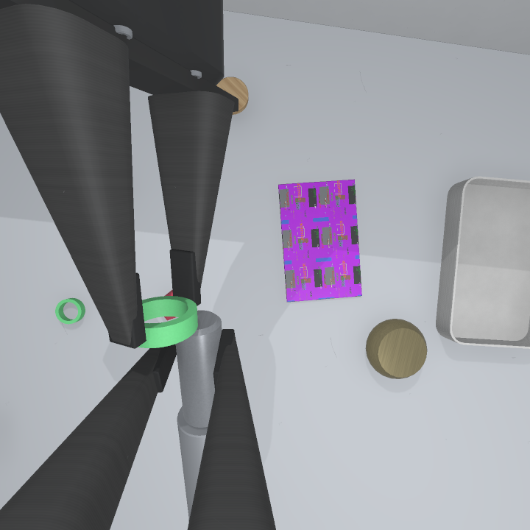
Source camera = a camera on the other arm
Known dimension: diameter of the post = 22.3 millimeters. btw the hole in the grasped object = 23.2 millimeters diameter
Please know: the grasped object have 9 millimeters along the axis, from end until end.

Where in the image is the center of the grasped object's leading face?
(161, 328)
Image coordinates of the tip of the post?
(197, 319)
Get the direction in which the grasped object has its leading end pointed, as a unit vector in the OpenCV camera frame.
[-0.03, 0.96, 0.29]
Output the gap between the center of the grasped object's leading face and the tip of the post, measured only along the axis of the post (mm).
2
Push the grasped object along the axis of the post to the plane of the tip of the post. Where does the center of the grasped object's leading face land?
(162, 332)
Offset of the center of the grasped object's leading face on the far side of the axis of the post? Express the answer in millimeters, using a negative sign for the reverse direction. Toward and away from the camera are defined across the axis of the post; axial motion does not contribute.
-7
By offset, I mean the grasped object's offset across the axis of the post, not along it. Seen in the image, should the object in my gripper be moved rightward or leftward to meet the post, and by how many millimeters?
Rightward, 16 mm
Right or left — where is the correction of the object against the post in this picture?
Right
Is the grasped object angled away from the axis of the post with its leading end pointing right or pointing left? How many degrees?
1.6° left
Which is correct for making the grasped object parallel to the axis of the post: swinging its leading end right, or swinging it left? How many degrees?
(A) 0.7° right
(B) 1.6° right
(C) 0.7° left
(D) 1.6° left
B
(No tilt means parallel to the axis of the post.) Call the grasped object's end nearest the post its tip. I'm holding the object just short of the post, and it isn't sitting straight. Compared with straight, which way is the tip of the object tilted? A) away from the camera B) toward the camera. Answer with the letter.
B
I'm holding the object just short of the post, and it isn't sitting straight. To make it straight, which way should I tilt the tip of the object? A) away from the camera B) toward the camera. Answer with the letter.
A
